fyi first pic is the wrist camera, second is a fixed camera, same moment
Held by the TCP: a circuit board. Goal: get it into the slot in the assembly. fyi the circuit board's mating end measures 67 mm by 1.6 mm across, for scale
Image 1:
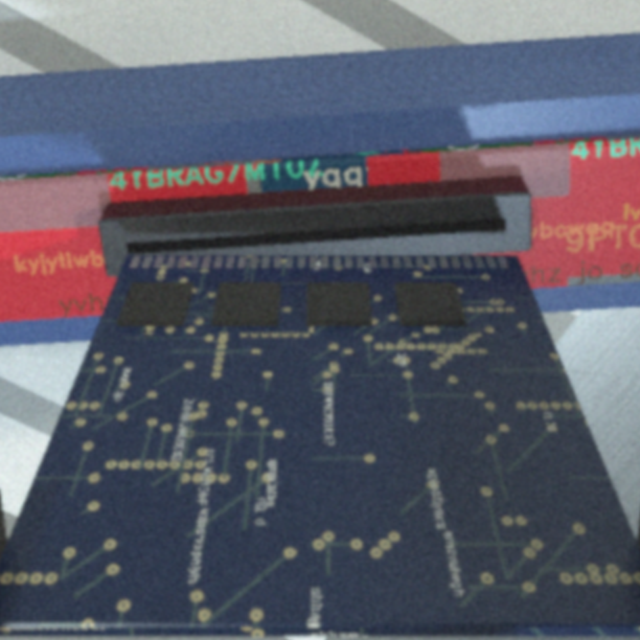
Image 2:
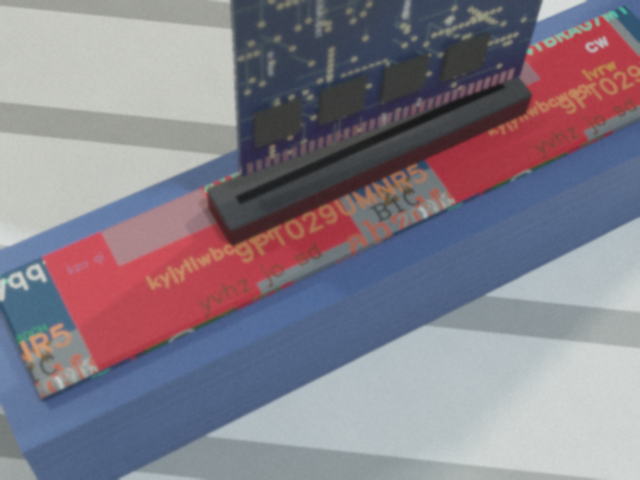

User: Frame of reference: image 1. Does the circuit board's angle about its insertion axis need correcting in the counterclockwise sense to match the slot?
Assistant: Yes.

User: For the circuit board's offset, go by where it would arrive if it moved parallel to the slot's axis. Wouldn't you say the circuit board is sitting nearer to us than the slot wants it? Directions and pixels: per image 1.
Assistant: No

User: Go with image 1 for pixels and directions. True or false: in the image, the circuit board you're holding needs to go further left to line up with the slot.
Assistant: True

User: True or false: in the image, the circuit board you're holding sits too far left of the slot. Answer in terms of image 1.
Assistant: False
